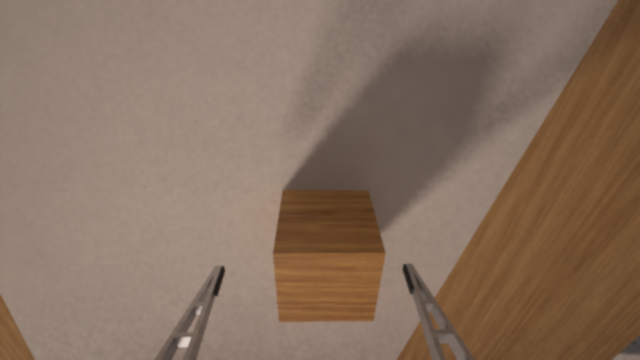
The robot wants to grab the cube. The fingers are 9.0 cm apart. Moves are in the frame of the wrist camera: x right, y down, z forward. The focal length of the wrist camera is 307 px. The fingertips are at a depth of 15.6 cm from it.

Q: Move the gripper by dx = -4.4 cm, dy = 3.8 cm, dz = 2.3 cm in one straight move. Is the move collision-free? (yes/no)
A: no

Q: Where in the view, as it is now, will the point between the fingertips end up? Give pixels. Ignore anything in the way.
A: (240, 321)

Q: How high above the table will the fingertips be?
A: 3.7 cm

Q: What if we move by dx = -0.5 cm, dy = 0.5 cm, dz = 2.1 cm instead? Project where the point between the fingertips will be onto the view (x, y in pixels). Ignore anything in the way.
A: (306, 265)

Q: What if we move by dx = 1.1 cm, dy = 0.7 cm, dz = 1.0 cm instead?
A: (334, 275)
